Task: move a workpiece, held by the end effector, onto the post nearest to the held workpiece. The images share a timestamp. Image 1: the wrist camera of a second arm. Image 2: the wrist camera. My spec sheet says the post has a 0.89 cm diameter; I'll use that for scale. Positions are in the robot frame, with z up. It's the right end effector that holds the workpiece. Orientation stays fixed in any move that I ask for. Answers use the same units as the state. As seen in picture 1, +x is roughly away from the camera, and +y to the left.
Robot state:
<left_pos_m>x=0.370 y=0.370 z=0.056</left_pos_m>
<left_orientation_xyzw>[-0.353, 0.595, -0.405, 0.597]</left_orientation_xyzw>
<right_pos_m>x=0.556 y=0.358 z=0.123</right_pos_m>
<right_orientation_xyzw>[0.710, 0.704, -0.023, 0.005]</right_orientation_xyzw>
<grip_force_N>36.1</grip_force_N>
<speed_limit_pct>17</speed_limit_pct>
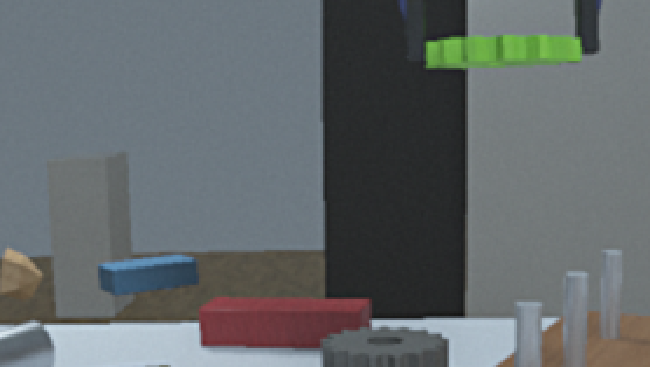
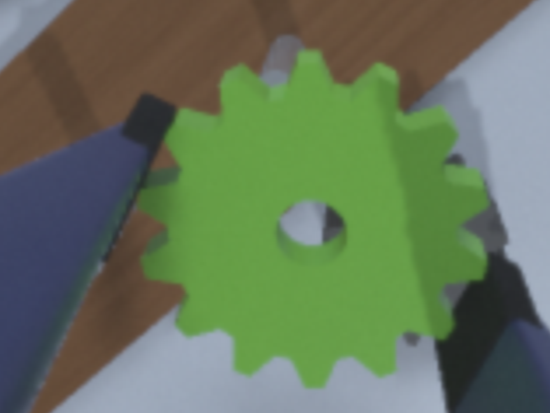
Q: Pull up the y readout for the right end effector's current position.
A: 0.358 m
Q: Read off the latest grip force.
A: 36.1 N
